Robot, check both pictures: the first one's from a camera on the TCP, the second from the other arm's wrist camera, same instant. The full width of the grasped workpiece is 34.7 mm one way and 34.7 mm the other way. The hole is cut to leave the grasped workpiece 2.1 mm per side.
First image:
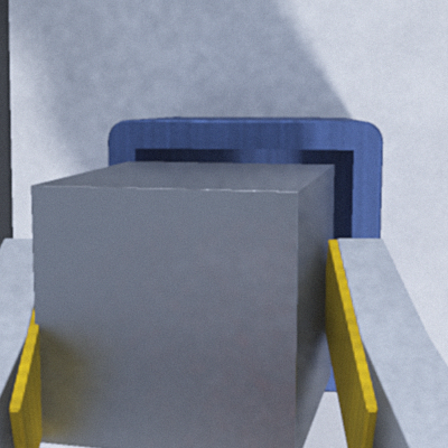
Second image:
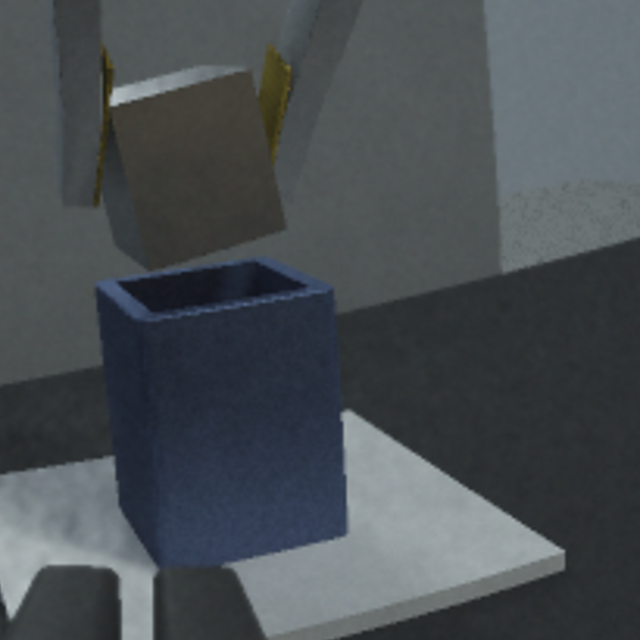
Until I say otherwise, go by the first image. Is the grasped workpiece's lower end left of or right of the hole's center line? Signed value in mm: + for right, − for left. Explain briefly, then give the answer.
Leading end at [228, 266], hole at [242, 257]
Gap along the axis ≈ 12.0 mm
Pushed straight in, it lands at [233, 255]
Its miss has a component of 8.8 px left
Scale that way ≈ 5.53 px/mm
Offset = 8.8 / 5.53 = 1.6 mm
=> -1.6
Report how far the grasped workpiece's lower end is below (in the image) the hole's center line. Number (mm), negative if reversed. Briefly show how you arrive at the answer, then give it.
Leading end at [228, 266], hole at [242, 257]
Gap along the axis ≈ 12.0 mm
Pushed straight in, it lands at [233, 255]
Its miss has a component of 1.9 px up in the image
Scale that way ≈ 5.47 px/mm
Offset = 1.9 / 5.47 = 0.3 mm
=> -0.3
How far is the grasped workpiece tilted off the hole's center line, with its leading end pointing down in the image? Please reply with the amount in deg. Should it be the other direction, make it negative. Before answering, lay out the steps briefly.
Leading end at [228, 266]
30 mm back along its center line: [180, 307]
If it were straight, that would be at [213, 303]
The difference has a component of 5.0 px down in the image
At about 7.21 px/mm, that's 5.0 / 7.21 = 0.7 mm
Its back end leans asin(0.7 / 30) = 1° that way, so its leading end points up in the image
=> -1
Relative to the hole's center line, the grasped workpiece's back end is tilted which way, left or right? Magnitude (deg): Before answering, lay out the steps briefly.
Leading end at [228, 266]
30 mm back along its center line: [180, 307]
If it were straight, that would be at [213, 303]
The difference has a component of 32.8 px left
At about 7.3 px/mm, that's 32.8 / 7.3 = 4.5 mm
Its back end leans asin(4.5 / 30) = 9° that way, so its leading end points right
=> 9° left
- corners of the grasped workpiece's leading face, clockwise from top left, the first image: [129, 161], [334, 164], [331, 374], [131, 359]
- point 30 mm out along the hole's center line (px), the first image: [230, 289]
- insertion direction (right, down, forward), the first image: [0.11, -0.11, 0.99]
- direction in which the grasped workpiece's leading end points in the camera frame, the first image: [0.26, -0.13, 0.96]
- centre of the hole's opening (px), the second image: [208, 285]
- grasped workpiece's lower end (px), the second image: [197, 238]
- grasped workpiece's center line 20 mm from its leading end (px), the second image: [179, 161]
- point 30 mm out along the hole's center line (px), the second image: [197, 166]
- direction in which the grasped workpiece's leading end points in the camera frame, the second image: [0.23, 0.97, 0.12]
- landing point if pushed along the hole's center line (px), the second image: [201, 285]
